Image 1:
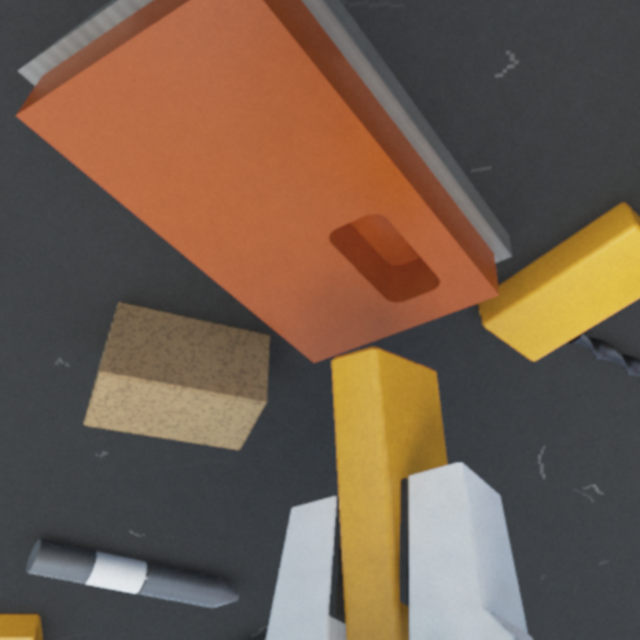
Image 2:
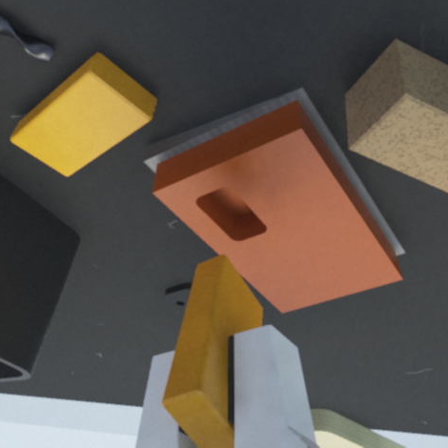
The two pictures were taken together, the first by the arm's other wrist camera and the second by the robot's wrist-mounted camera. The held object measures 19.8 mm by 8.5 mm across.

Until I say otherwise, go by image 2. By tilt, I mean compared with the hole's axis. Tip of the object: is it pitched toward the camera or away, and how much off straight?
Away, 18°
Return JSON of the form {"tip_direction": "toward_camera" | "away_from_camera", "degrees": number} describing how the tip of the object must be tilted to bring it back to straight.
{"tip_direction": "toward_camera", "degrees": 18}
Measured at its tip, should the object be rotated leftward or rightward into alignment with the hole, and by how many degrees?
Leftward, 6°
